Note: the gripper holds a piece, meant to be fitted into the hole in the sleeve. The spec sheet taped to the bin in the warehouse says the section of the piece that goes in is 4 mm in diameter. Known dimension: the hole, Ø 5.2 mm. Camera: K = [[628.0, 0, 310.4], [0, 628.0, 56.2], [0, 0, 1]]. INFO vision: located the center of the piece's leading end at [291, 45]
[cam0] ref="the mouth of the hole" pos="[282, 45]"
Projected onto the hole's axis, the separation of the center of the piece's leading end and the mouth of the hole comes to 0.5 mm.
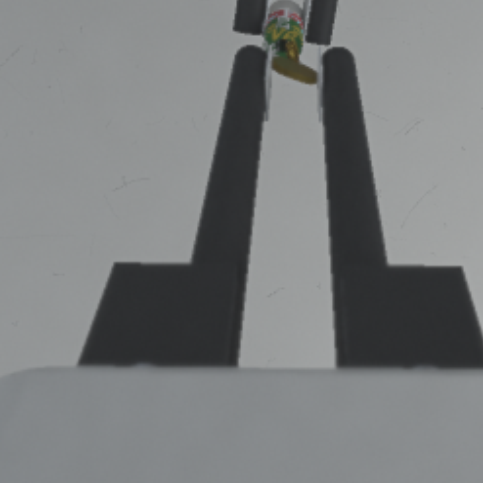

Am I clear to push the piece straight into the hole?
Not yet. Tilt the piece's back end 2° left and 10° away from the camera, pivoting on its tip. Shift the piece 3.0 mm left. Then guide it straight in.
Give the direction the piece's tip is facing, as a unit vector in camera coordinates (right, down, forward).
[-0.06, -0.31, 0.95]
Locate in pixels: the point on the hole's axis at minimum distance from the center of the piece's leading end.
[282, 46]
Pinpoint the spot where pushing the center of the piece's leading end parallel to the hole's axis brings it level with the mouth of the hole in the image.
[291, 45]
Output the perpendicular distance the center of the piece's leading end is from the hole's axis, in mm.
3.0 mm
